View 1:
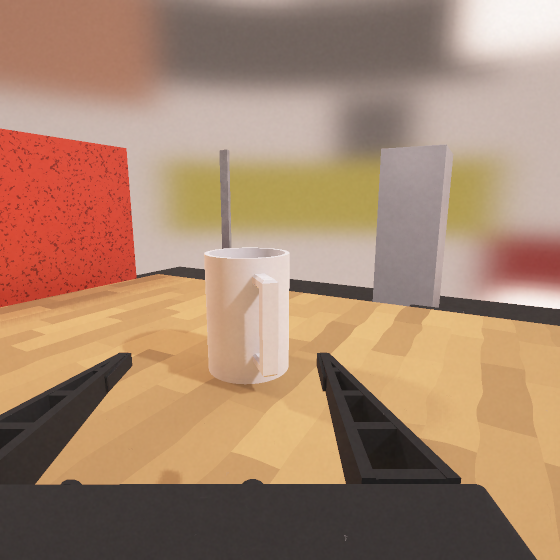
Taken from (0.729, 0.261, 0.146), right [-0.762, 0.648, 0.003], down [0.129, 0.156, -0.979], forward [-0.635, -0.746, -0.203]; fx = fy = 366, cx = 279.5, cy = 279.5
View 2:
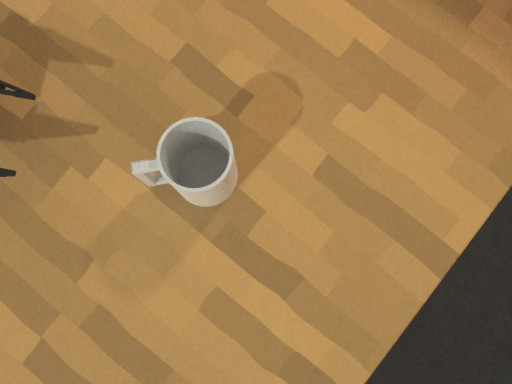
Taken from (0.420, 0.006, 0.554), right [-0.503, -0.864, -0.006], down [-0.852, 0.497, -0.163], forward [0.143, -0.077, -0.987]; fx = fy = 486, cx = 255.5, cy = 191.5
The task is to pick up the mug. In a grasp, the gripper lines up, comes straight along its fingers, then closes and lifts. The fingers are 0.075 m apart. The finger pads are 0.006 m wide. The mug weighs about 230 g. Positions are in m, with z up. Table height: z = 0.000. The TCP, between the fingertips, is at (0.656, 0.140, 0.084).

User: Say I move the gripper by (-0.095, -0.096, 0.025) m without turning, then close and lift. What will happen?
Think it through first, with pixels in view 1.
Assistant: Open fingertips: (214, 254) and (314, 254)
Their height above the table: 0.109 m
Way in: clear.
Between the pads: nothing. They close 0.013 m to the side of it.
Answer: The fingers miss it, and close on air.

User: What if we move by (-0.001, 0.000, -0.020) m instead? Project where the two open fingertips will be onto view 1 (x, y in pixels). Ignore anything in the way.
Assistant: (139, 401) and (317, 401)

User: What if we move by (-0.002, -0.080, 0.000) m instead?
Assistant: (86, 313) and (217, 313)

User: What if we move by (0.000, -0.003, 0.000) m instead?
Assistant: (129, 356) and (310, 356)

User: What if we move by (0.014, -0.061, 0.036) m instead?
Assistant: (54, 257) and (208, 258)

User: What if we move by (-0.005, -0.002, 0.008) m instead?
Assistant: (140, 335) and (321, 335)

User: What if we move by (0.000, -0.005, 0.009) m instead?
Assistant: (125, 335) and (308, 335)

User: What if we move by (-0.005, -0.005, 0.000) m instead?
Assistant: (140, 351) and (316, 351)
